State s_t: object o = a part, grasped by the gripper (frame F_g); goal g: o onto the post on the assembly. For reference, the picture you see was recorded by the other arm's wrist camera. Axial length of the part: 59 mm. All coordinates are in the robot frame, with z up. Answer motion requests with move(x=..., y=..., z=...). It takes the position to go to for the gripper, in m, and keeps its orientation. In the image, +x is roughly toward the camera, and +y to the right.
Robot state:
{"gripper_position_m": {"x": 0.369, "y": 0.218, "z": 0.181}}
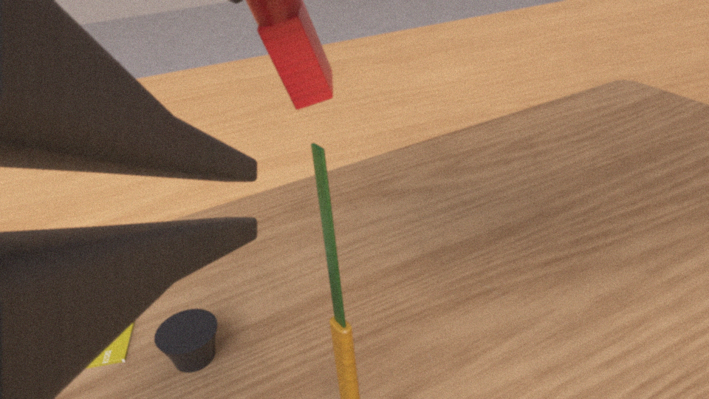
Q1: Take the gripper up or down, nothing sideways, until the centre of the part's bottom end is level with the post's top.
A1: move(x=0.369, y=0.218, z=0.167)

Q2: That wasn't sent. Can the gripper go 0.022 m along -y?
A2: move(x=0.369, y=0.196, z=0.181)
